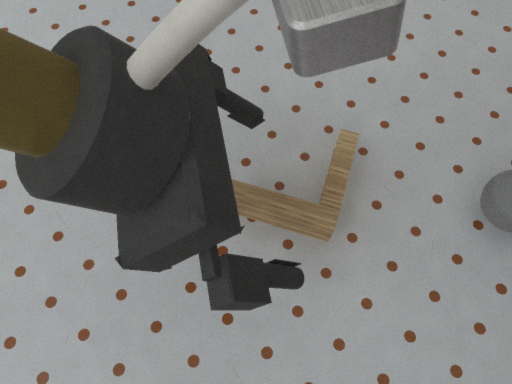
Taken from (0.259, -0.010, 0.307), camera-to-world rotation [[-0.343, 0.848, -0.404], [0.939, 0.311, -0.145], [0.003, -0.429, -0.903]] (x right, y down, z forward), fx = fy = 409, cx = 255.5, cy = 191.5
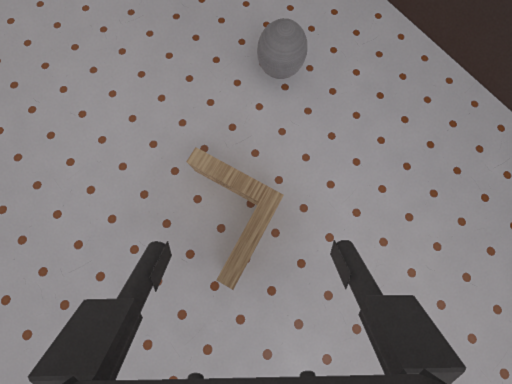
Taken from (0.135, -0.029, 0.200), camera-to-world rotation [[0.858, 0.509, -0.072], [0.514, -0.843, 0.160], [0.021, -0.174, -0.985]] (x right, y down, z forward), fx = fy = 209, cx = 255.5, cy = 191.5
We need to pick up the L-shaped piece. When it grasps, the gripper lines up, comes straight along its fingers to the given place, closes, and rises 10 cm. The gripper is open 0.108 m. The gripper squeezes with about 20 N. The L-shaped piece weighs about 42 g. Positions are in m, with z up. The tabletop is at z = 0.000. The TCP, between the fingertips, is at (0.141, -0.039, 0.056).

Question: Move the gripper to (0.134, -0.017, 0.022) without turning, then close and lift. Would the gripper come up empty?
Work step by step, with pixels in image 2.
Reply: Open fingertips: (194, 216) and (321, 215)
Their height above the table: 0.022 m
Way in: clear.
The fingers overlap it by 0.016 m from their tips.
Width at the pads: 0.027 m
Once gripped, the pads press on it head-on.
Weight: about 42 g
Center of mass: (240, 208)
The pads can hold that.
Answer: No

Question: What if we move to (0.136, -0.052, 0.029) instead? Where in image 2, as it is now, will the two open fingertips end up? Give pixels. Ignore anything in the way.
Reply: (168, 255) and (305, 254)

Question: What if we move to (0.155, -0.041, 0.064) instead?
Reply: (182, 264) and (354, 262)
